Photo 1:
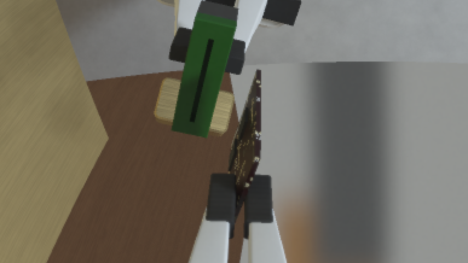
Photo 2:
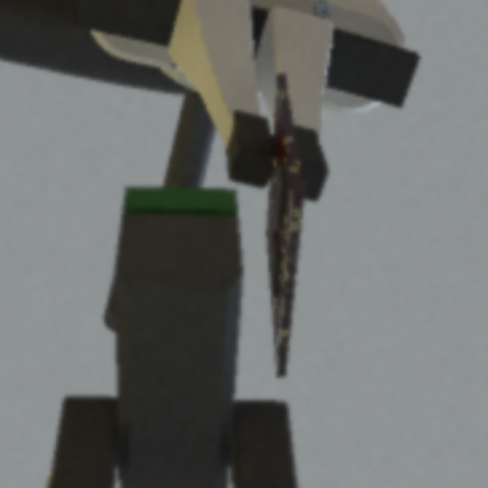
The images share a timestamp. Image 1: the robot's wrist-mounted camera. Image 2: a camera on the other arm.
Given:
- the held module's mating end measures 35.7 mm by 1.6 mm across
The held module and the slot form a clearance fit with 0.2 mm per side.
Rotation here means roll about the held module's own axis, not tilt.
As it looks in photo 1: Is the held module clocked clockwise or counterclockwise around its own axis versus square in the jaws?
clockwise

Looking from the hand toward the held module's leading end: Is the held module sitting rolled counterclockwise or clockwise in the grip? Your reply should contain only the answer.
clockwise

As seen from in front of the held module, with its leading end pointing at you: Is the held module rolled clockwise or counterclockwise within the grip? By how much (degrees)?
13 degrees counterclockwise

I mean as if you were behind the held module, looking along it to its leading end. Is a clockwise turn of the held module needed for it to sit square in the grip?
no
